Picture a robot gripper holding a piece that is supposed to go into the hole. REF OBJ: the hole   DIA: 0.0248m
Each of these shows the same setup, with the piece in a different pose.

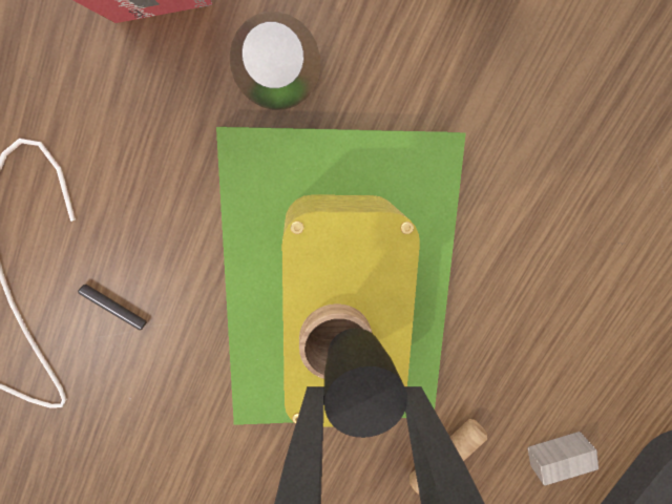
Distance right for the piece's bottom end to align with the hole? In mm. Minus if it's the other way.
-5.9
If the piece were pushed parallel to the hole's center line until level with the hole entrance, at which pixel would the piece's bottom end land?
[353, 347]
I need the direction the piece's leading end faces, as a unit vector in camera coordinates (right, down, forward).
[-0.08, -0.30, 0.95]
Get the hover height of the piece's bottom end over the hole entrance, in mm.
3.6 mm

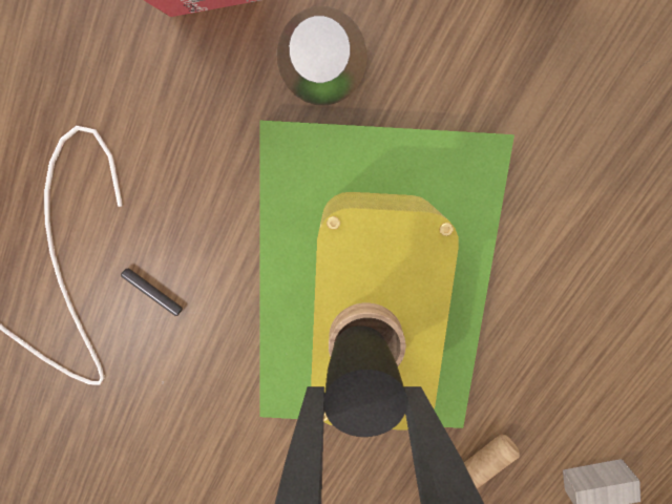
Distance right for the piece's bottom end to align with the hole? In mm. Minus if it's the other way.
2.5
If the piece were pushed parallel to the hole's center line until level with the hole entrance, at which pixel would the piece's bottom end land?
[360, 348]
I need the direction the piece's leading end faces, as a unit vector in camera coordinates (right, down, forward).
[0.00, -0.35, 0.93]
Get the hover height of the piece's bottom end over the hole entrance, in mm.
0.8 mm

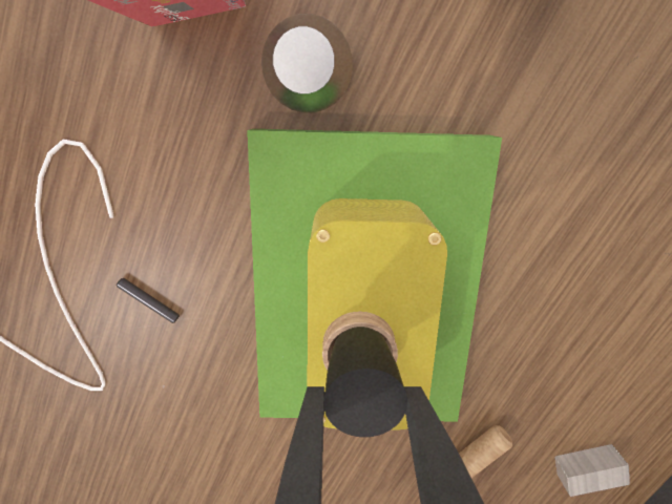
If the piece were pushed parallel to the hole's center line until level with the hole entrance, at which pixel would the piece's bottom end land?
[359, 345]
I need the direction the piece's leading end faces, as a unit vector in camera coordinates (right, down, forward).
[0.00, -0.34, 0.94]
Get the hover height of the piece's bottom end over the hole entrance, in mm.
2.9 mm

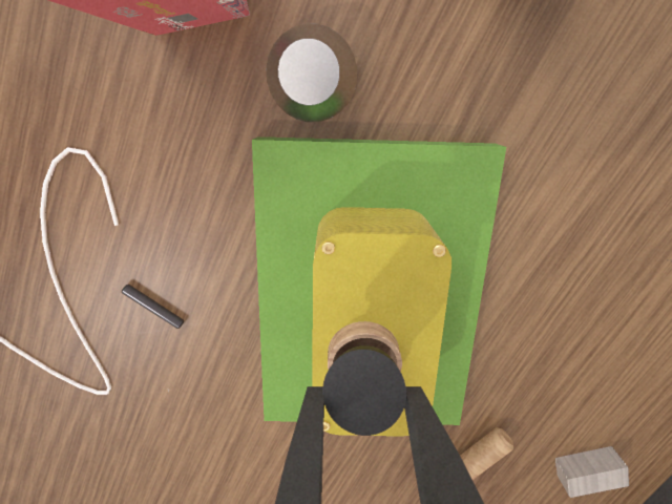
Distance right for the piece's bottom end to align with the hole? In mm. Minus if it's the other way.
-0.2
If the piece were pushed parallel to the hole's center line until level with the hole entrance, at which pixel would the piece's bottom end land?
[365, 365]
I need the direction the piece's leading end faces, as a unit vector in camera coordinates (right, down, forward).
[0.09, 0.09, 0.99]
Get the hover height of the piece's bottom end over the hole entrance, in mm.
4.6 mm

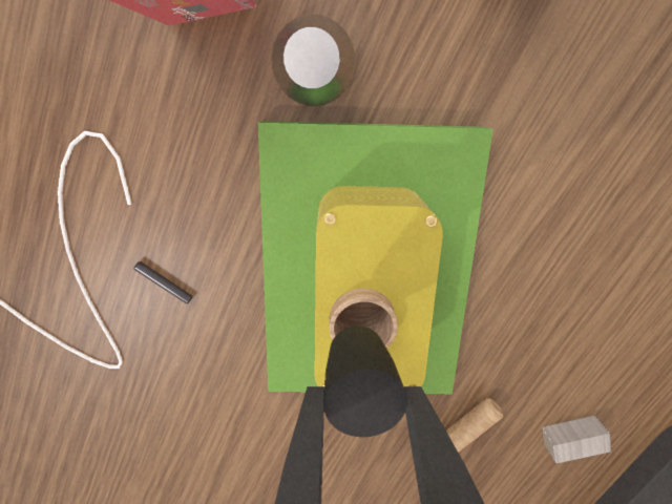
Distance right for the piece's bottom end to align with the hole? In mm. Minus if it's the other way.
3.7
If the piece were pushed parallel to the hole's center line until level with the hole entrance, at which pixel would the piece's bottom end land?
[353, 321]
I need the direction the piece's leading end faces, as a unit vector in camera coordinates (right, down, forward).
[-0.05, -0.35, 0.93]
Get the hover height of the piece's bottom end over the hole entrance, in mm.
20.3 mm
